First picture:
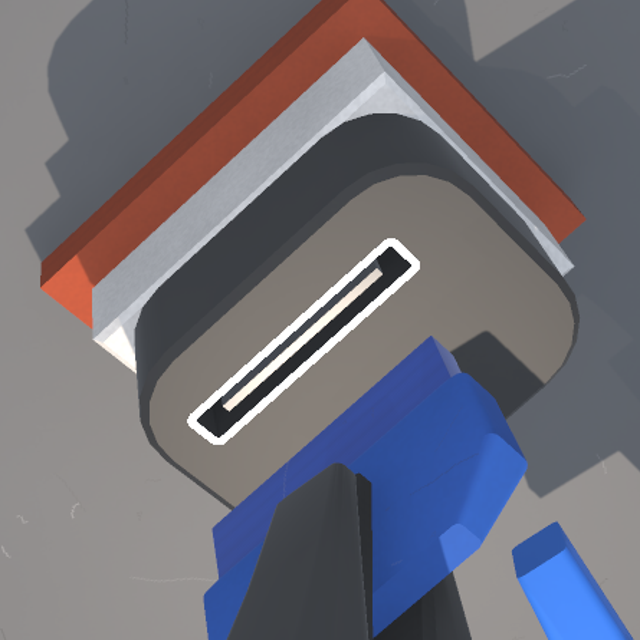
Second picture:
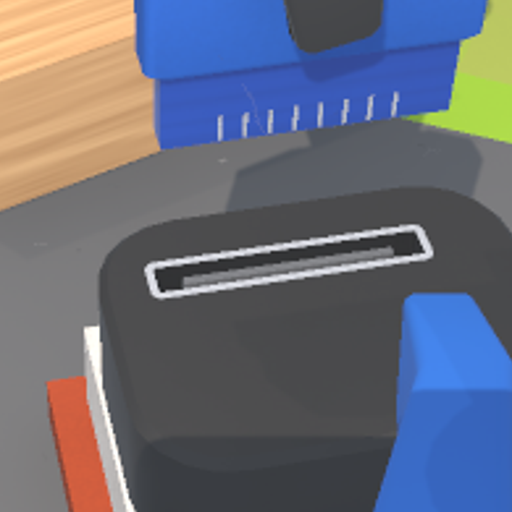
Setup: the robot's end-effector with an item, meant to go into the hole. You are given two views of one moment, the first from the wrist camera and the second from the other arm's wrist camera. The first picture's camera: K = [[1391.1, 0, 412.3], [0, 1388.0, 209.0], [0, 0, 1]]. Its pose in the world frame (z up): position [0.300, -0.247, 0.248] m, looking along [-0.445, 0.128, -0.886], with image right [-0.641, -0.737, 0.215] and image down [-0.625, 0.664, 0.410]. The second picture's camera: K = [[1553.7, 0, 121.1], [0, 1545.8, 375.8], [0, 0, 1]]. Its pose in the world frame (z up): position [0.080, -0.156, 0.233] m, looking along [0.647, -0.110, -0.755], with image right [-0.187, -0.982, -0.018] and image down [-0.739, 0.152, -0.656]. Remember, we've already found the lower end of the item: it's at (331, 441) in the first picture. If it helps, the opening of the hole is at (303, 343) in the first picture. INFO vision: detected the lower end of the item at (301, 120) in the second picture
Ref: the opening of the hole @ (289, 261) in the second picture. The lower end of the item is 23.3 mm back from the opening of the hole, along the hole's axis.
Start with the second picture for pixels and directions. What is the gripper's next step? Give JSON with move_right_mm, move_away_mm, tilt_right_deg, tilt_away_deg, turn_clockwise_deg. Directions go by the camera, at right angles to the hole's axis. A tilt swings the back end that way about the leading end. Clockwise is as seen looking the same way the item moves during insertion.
{"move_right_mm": 0.0, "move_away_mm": -0.1, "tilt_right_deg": 0, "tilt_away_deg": 0, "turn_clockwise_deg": 0}
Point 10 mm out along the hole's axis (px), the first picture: (314, 383)
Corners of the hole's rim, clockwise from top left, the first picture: (194, 420), (390, 244), (412, 265), (218, 439)
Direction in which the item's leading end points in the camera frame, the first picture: [-0.21, -0.41, 0.89]
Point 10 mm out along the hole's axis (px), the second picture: (294, 204)
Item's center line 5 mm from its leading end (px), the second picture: (304, 86)
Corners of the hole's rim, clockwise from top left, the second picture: (152, 268), (414, 230), (425, 253), (159, 293)
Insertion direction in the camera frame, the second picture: [0.02, 0.66, 0.75]
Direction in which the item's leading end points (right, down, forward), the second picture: [0.02, 0.66, 0.75]
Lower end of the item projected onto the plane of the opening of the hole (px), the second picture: (289, 260)
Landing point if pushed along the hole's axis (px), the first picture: (302, 342)
